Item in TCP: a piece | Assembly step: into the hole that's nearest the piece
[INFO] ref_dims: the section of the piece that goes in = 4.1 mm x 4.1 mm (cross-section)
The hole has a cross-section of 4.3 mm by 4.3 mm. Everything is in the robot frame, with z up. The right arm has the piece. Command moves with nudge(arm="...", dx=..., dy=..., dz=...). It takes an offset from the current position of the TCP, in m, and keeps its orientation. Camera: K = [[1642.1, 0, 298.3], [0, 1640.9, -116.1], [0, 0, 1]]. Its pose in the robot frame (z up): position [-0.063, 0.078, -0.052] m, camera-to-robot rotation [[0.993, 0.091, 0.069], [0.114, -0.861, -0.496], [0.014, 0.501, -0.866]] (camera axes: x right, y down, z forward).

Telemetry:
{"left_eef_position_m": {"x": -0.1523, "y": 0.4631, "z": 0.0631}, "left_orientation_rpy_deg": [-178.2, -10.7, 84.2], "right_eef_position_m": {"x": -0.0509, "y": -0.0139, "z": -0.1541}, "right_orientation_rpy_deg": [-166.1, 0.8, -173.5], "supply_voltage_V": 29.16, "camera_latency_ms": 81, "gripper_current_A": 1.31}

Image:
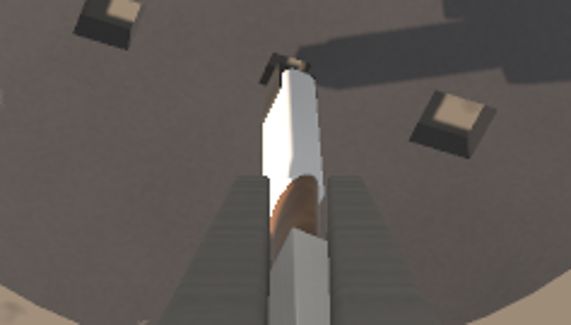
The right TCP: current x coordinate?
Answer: -0.0509
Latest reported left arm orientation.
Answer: [-178.2, -10.7, 84.2]
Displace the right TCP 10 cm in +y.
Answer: nudge(arm="right", dx=0.0000, dy=0.1000, dz=0.0000)
